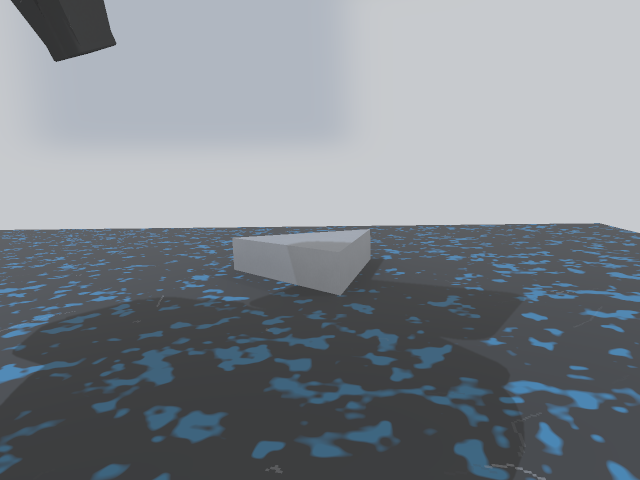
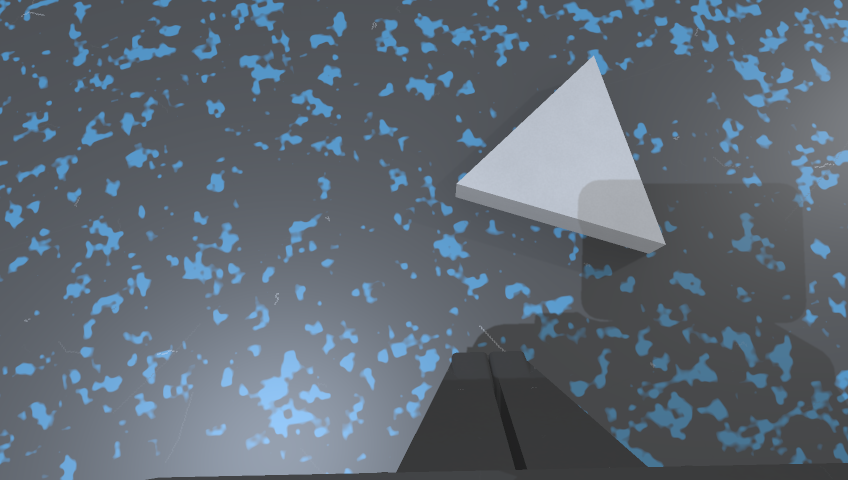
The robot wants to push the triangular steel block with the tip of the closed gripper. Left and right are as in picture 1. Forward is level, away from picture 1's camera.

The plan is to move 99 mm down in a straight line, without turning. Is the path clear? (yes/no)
no
